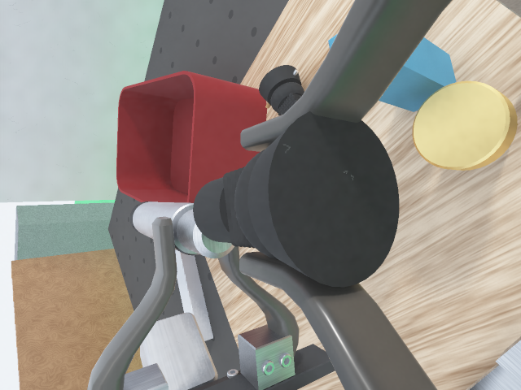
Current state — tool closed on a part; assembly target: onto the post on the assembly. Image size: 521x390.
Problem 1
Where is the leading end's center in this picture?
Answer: (222, 210)

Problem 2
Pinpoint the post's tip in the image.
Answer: (218, 234)

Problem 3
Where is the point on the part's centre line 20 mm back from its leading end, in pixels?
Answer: (256, 206)

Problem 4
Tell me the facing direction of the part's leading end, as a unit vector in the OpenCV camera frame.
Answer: [-0.52, 0.09, 0.85]

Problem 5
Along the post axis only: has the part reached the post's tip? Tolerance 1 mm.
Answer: Yes

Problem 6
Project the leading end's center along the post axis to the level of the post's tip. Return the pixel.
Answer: (221, 210)

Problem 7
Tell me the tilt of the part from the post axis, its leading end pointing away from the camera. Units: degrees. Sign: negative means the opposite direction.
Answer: -0.4

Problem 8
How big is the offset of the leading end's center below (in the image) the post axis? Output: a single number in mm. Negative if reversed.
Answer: -7

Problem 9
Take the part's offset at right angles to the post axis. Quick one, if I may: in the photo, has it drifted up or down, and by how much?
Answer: Up, 7 mm

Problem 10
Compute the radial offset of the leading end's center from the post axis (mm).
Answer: 7
